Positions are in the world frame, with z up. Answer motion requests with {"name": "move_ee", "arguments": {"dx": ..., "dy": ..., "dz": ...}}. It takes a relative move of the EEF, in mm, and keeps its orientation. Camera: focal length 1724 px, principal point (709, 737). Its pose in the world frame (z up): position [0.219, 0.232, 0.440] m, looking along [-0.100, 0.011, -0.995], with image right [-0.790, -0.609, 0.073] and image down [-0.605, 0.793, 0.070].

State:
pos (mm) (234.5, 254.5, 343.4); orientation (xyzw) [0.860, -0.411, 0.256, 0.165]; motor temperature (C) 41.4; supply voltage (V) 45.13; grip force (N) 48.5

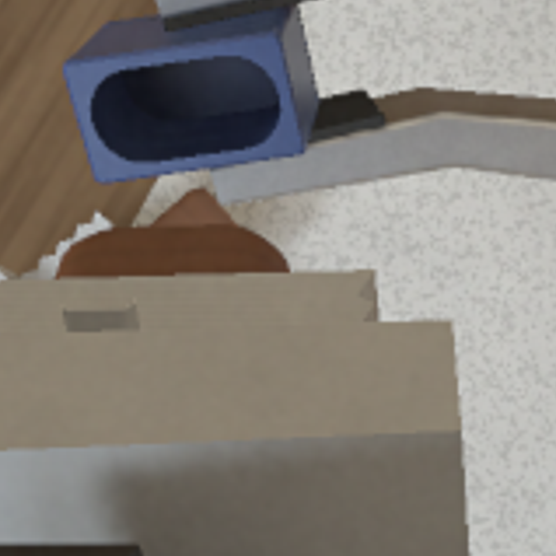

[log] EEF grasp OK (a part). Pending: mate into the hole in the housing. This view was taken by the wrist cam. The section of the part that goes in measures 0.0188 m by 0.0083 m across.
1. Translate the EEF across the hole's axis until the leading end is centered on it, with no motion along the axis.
{"name": "move_ee", "arguments": {"dx": 5.5, "dy": 1.6, "dz": 1.5}}
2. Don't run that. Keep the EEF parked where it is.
{"name": "move_ee", "arguments": {"dx": 0.0, "dy": 0.0, "dz": 0.0}}
